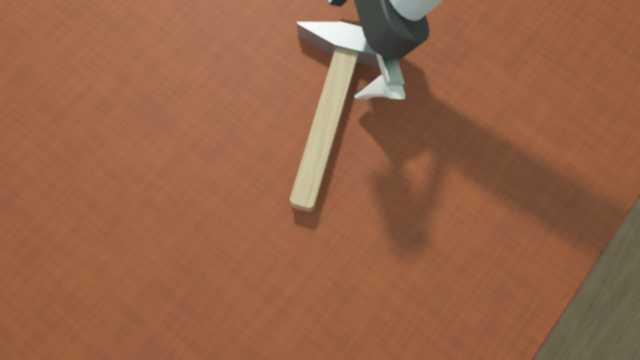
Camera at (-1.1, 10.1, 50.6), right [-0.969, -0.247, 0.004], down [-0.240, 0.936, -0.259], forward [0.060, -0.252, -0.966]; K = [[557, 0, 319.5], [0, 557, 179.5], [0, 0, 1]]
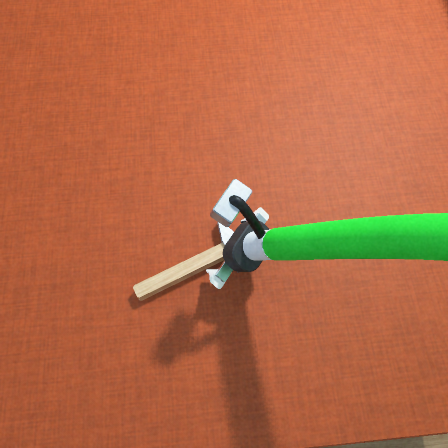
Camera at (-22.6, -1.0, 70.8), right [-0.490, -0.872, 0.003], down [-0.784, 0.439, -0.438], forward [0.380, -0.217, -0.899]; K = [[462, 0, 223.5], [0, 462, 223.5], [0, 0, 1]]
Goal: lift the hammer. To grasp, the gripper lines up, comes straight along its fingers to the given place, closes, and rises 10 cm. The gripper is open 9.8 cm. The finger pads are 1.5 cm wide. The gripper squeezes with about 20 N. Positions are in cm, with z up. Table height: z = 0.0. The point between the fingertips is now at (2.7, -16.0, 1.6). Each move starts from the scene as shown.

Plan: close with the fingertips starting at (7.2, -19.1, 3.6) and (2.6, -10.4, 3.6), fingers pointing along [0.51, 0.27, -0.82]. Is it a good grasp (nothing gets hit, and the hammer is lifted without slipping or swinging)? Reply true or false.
false

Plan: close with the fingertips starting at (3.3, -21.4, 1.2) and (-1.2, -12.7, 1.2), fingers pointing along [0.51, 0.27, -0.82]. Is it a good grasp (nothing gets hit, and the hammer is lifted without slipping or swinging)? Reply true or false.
true

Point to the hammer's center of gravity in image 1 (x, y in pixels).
(350, 51)

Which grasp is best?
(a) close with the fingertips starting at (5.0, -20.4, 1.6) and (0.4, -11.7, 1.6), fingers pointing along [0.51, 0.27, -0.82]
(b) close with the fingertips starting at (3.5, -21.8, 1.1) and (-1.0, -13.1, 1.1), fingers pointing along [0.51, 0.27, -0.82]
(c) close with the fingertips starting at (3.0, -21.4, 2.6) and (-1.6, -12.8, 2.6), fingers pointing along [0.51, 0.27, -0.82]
(b)
